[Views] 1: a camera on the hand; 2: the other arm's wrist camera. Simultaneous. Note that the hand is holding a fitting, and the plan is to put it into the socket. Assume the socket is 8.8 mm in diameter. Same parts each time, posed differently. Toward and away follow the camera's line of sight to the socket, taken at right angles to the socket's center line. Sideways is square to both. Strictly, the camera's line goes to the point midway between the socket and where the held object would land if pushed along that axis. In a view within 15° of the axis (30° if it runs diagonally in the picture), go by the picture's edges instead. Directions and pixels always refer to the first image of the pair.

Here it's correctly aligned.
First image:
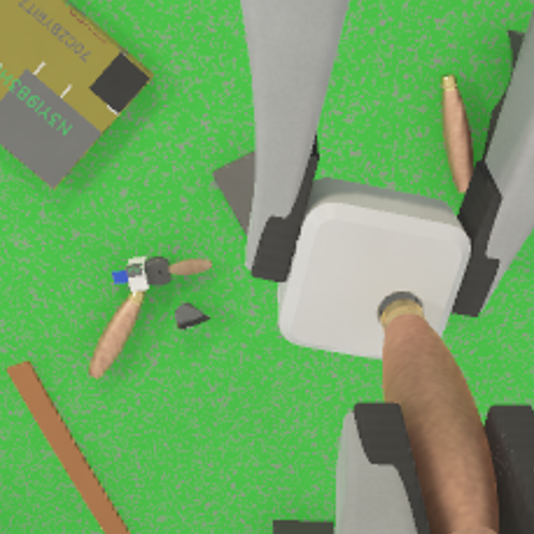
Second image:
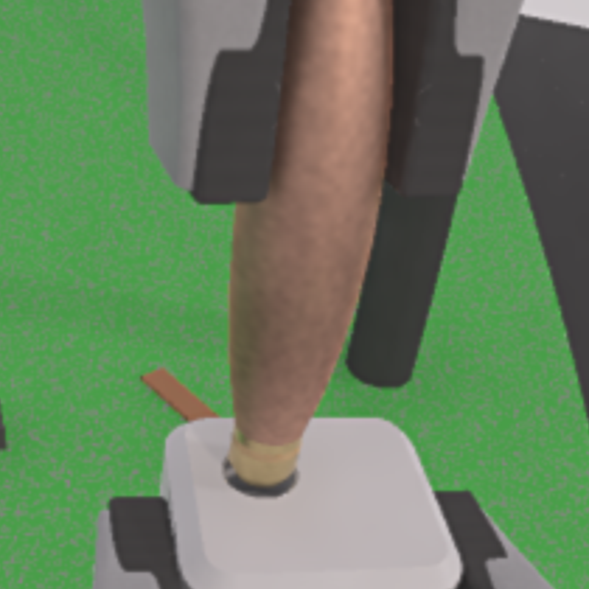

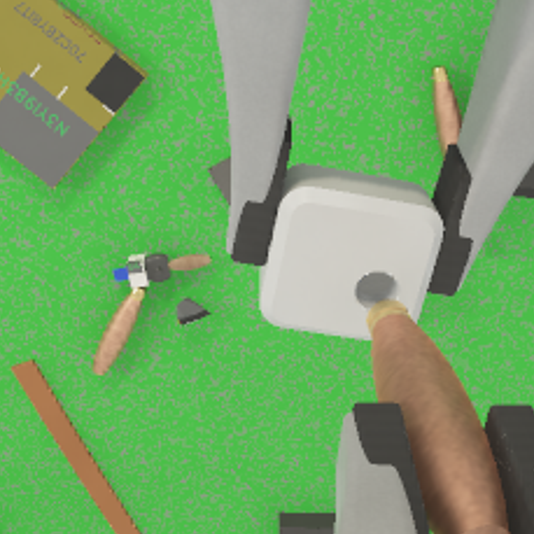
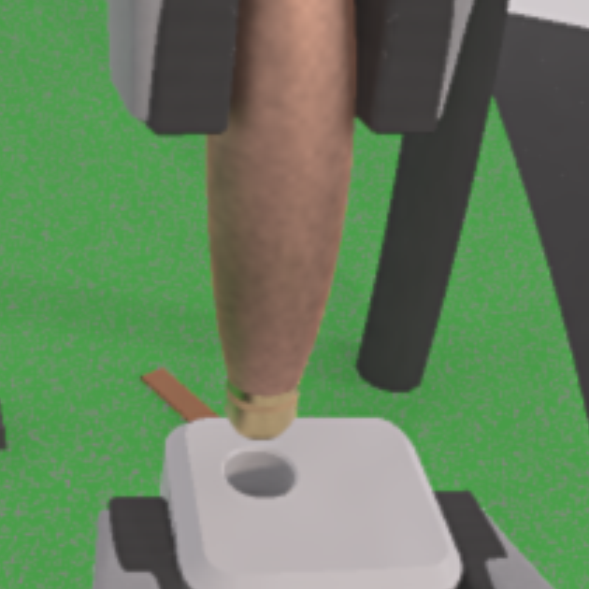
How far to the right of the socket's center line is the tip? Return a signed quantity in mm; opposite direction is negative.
0
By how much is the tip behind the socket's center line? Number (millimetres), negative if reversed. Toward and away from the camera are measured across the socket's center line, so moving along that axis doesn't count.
1

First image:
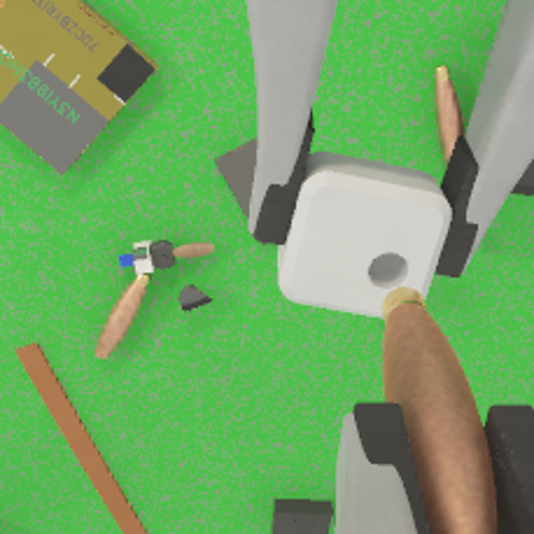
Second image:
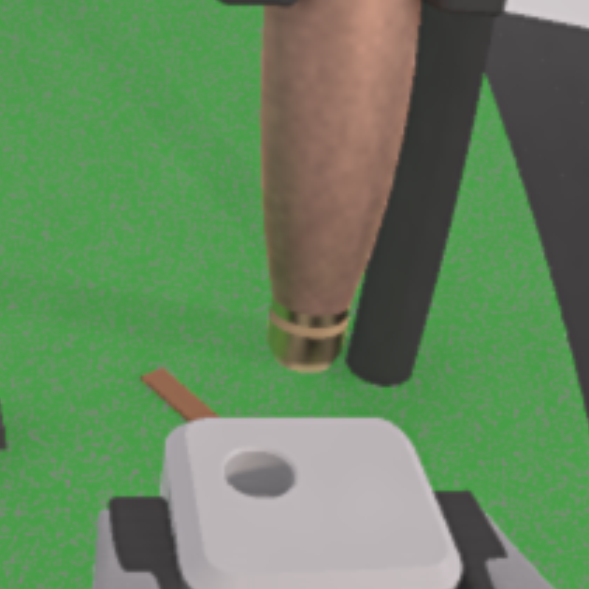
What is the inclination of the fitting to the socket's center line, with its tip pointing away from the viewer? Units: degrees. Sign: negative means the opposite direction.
-4
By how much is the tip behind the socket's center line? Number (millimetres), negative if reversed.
-4

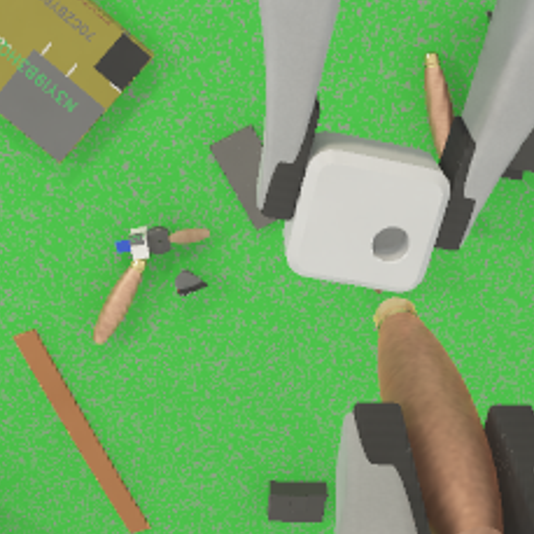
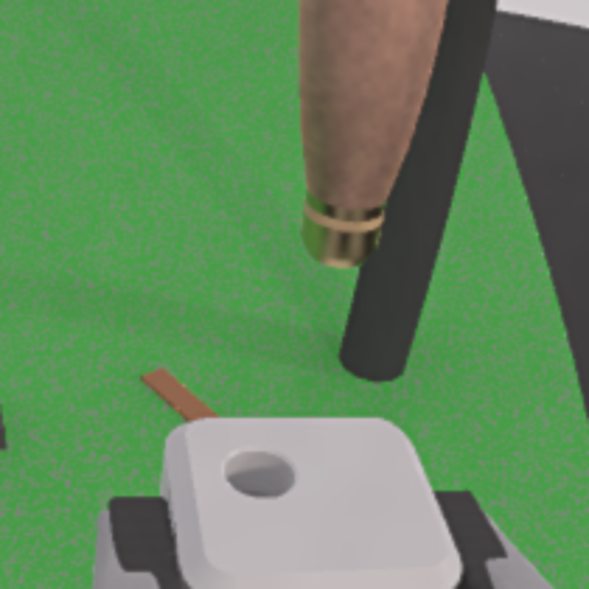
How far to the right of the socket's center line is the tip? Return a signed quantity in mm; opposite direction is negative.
-4
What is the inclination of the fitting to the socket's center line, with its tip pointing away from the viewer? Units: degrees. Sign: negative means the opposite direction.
0
